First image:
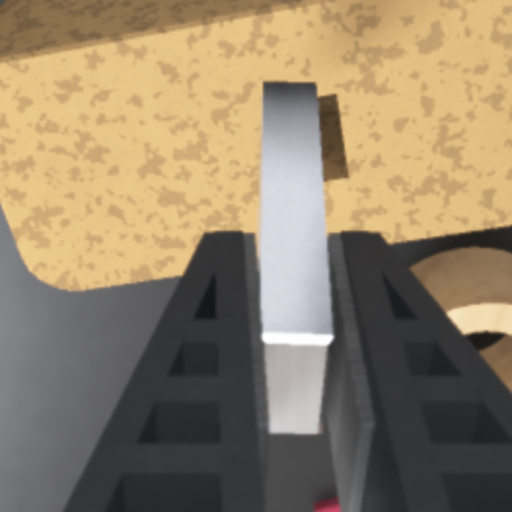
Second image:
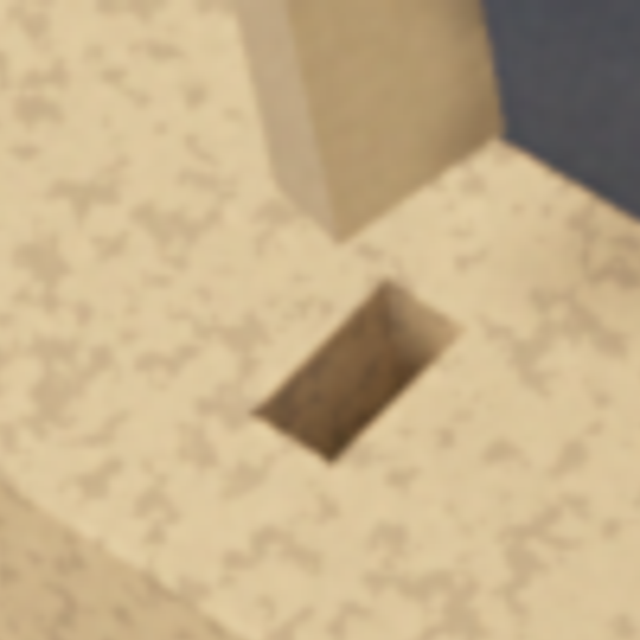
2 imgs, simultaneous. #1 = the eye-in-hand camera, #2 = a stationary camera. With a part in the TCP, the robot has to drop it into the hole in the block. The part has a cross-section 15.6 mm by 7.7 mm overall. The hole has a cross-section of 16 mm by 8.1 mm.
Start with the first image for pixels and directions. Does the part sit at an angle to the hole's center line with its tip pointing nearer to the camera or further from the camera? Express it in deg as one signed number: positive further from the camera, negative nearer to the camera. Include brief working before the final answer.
If it were straight, the part would be seen about 31° from end-on
It's seen about 33° from end-on
Its rear end leans 33 - 31 = 2° further from the camera, so its tip points nearer to the camera
Final answer: -2

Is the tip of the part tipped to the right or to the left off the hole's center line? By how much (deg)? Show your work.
Tip at (286, 125)
50 mm back along its center line: (292, 368)
If it were straight, that would be at (306, 357)
The difference has a component of 15.3 px to the left
At about 8.95 px/mm, that's 15.3 / 8.95 = 1.7 mm
Its rear end leans asin(1.7 / 50) = 2° that way, so its tip points to the right
Final answer: Right, 2 degrees

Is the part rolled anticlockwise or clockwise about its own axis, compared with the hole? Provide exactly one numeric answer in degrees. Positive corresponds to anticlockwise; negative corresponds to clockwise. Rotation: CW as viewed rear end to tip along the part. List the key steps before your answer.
Across its tip, its midline runs from (264, 125) to (308, 126)
Matched to the hole, that would run from (264, 129) to (308, 122)
So it's rolled about 12° clockwise
Final answer: -12

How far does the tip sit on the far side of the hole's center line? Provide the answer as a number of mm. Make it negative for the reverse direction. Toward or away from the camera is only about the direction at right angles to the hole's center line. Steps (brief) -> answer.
The first image: tip at (286, 125), hole at (318, 140)
The second image: tip at (391, 165), hole at (359, 371)
Let g be the gap along the axis, d the offset away from the first image's camera, and s the offset to the right in the first image
s ≈ -4.6 mm
In the first image it looks -2.8 mm out along the axis: 0.53 g + 0.85 d + 0.02 s = -2.8
In the second image it looks 14.4 mm out along the axis: 0.63 g - 0.5 d - 0.59 s = 14.4
Solving: g = 10.7 mm, d = -9.9 mm
Final answer: -9.9

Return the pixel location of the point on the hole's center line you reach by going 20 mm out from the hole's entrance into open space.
(327, 212)

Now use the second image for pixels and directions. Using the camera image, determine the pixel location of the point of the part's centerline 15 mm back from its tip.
(362, 26)

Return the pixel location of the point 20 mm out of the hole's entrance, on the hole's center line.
(332, 193)

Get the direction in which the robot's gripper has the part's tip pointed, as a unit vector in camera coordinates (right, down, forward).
[0.06, 0.46, 0.88]

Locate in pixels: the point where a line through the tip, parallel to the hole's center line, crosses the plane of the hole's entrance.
(404, 260)

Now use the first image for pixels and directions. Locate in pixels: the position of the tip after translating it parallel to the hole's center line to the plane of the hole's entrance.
(283, 90)

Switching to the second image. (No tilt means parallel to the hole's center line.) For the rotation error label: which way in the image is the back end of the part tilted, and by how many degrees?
Left, 3°
